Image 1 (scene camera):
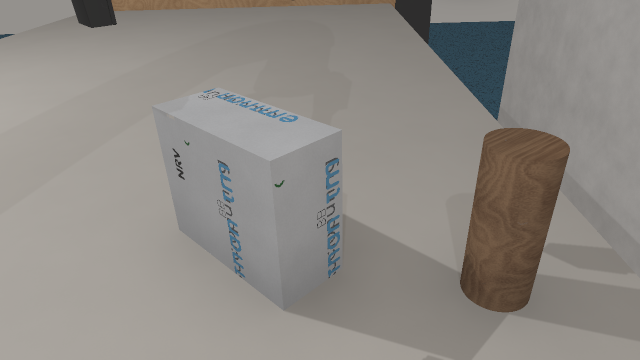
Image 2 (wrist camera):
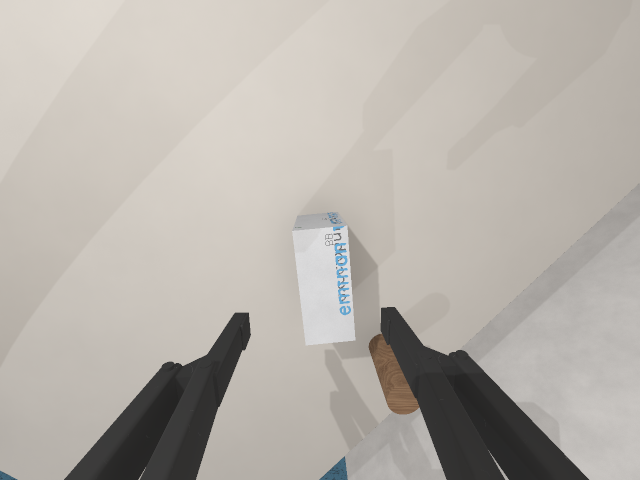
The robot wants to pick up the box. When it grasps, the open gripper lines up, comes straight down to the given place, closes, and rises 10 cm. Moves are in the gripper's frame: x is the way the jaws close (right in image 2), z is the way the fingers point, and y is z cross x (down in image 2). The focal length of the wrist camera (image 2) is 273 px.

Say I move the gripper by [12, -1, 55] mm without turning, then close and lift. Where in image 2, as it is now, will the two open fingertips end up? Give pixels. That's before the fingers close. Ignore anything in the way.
[280, 284] and [377, 281]

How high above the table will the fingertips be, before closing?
70 mm

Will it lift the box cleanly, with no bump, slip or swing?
Yes.

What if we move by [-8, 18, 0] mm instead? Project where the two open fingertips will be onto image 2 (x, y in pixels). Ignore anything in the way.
[239, 350] and [367, 345]

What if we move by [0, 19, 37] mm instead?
[263, 320] and [367, 317]

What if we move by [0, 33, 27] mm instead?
[262, 345] and [370, 341]

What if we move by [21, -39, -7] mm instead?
[281, 262] and [425, 258]

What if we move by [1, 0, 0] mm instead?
[252, 324] and [382, 319]

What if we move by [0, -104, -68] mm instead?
[158, 97] and [455, 92]

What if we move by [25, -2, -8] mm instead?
[292, 325] and [428, 320]

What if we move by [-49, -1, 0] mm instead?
[165, 326] and [298, 321]
